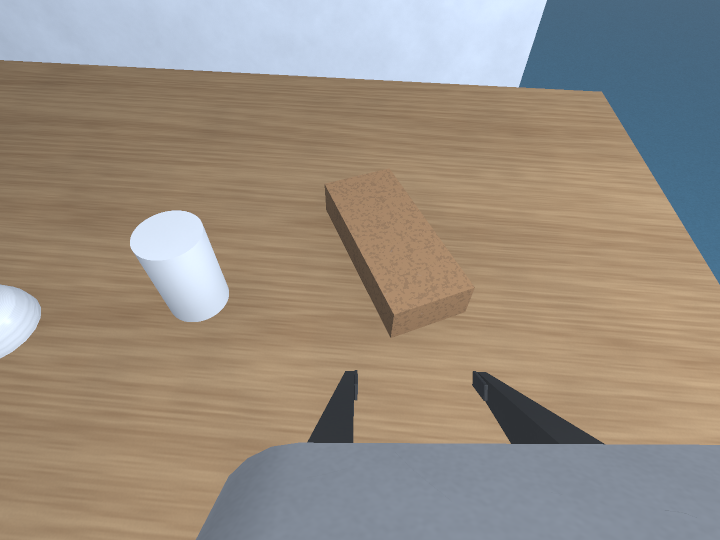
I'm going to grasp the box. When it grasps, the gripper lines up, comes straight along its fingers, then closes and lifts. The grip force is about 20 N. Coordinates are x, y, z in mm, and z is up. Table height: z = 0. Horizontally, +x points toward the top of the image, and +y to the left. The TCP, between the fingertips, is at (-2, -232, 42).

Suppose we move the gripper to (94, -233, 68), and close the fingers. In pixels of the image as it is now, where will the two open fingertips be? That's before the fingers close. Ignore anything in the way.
(360, 162) and (450, 163)

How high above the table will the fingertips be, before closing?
68 mm

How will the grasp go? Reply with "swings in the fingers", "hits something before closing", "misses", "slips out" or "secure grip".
misses

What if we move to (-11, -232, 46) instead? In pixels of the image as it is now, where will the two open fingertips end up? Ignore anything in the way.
(357, 396) and (478, 396)

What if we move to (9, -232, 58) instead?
(358, 328) and (476, 329)

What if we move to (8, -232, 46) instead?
(357, 349) and (469, 350)

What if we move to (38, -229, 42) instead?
(349, 290) and (447, 291)

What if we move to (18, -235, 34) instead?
(365, 339) and (466, 339)

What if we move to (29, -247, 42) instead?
(392, 306) and (493, 307)

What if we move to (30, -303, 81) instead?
(560, 244) and (681, 245)

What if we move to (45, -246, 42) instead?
(387, 277) and (483, 278)
